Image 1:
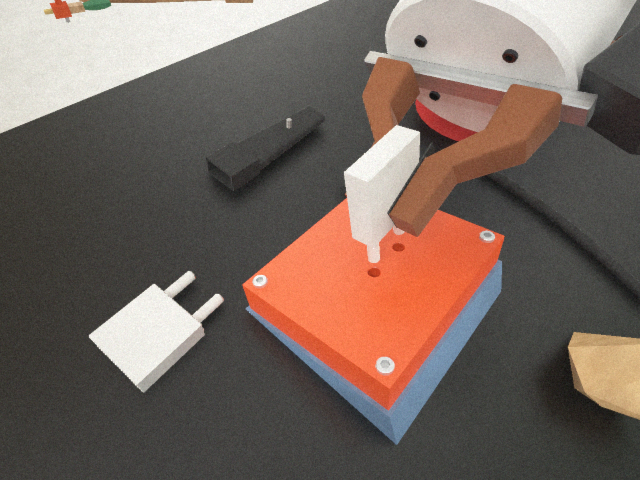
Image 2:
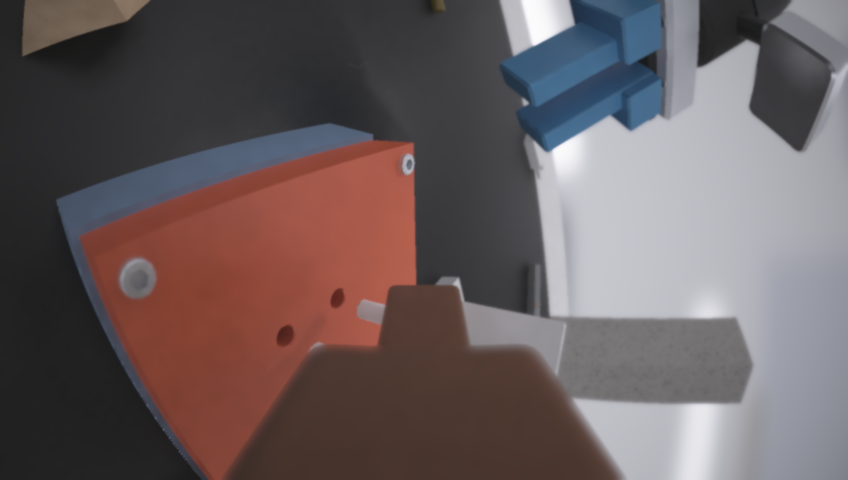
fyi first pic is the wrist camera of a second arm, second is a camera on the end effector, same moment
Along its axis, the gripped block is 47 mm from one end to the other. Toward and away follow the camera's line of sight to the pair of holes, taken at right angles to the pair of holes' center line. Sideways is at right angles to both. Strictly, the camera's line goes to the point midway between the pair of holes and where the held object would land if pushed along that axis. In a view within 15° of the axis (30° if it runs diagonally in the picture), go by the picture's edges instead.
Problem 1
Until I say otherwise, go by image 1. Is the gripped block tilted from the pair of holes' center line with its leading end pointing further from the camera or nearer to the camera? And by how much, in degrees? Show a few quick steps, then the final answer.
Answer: If it were straight, the gripped block would be seen about 45° from end-on
It's seen about 41° from end-on
Its back end leans 45 - 41 = 4° nearer to the camera, so its leading end points further from the camera
Answer: further, 4°

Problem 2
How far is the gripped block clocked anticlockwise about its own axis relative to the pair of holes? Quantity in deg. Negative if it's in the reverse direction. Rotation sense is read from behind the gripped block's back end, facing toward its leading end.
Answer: 0

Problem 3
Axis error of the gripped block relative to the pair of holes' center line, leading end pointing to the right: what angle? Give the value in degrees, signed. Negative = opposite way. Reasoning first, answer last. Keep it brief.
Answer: Leading end at [386, 245]
30 mm back along its center line: [384, 190]
If it were straight, that would be at [388, 186]
The difference has a component of 3.6 px to the left
At about 2.82 px/mm, that's 3.6 / 2.82 = 1.3 mm
Its back end leans asin(1.3 / 30) = 2° that way, so its leading end points to the right
Answer: 2

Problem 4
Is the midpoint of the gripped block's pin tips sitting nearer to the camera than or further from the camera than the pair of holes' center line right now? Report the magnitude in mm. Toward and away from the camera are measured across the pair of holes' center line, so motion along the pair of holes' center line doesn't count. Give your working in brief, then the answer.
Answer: Image 1: leading end at [386, 245], pair of holes at [386, 259]
Image 2: leading end at [338, 328], pair of holes at [313, 316]
Let g be the gap along the axis, d the offset away from image 1's camera, and s the offset to the right in image 1
s ≈ -0.1 mm
In image 1 it looks 5.7 mm out along the axis: 0.69 g + 0.72 d = 5.7
In image 2 it looks 0.2 mm across the axis (down is positive): 0.98 d - 0.17 s = 0.2
Solving: g = 8.1 mm, d = 0.2 mm
Answer: further, 0.2 mm

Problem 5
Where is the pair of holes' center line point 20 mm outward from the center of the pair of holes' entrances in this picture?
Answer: [387, 223]

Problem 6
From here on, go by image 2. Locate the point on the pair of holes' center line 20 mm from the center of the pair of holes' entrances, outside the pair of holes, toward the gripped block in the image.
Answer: [382, 345]

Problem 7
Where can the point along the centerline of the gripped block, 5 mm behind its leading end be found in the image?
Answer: [357, 335]

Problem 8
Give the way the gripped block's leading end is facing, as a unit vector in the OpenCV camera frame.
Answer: [-0.91, -0.15, 0.38]

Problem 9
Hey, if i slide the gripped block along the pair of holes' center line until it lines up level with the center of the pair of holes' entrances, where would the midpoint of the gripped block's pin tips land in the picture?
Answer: [313, 317]

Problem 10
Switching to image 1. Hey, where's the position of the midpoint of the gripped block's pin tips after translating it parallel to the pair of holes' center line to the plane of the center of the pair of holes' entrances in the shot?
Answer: [386, 258]
